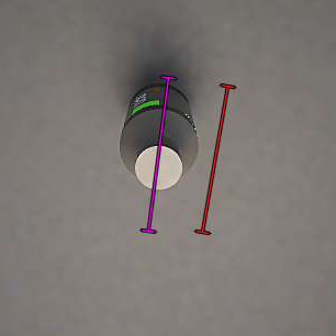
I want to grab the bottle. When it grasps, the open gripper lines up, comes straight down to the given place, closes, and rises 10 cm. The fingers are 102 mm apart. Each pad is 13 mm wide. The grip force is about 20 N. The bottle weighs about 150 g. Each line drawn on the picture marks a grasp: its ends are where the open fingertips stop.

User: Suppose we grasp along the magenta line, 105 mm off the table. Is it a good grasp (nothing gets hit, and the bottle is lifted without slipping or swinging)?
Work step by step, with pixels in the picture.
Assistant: Open fingertips: (148, 231) and (168, 77)
Way in: clear.
The fingers overlap it by 12 mm from their tips.
Width at the pads: 27 mm
Once gripped, the pads press on it head-on.
Weight: about 150 g
Center of mass: (159, 131), 1 mm horizontally from the middle of where it's gripped
The pads can hold that.
Answer: Yes
